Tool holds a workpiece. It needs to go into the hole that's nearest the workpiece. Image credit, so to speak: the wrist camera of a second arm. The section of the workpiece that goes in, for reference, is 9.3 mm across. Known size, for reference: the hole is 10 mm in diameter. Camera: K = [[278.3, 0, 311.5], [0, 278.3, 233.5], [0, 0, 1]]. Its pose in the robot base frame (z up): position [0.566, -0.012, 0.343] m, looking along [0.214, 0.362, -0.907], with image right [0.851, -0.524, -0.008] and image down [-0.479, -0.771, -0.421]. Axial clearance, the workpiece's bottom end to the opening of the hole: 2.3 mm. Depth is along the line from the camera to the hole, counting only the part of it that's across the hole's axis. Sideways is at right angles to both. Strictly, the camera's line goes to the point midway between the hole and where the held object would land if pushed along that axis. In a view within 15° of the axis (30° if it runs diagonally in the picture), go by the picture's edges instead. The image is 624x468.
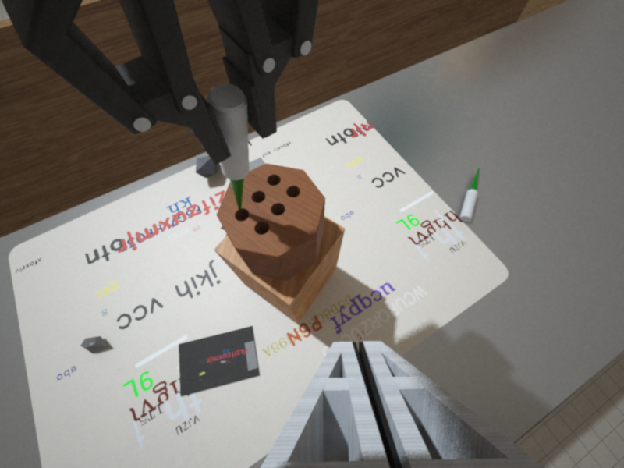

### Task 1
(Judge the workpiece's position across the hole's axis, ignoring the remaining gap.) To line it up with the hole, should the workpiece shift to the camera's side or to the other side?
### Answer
the camera's side
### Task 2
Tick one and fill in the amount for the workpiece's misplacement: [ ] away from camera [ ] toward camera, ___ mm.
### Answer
Away from camera, 3.5 mm
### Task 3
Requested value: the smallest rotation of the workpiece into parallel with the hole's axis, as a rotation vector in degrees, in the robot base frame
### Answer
[-8, -8, 0]
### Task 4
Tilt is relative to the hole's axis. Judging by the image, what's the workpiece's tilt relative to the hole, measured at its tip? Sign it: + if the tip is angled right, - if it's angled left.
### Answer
-9°
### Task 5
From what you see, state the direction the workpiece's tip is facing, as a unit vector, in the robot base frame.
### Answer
[-0.14, 0.14, -0.98]
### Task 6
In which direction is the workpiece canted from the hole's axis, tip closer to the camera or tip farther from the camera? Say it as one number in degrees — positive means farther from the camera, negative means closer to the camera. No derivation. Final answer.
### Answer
+8
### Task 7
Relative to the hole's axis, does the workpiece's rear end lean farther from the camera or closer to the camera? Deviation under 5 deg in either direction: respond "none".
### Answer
closer
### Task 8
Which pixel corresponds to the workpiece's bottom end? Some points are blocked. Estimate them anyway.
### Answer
x=239, y=208
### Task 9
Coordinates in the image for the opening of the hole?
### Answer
x=242, y=214
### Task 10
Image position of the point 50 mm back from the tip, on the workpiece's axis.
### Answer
x=235, y=164
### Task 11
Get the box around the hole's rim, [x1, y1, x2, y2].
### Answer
[234, 208, 249, 221]
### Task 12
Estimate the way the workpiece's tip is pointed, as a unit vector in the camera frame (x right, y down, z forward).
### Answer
[-0.18, 0.37, 0.91]
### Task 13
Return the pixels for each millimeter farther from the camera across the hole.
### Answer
1.3
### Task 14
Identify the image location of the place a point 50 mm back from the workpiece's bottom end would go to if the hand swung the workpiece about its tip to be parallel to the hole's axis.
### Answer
x=216, y=160
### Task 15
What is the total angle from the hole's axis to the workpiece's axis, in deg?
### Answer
11 deg
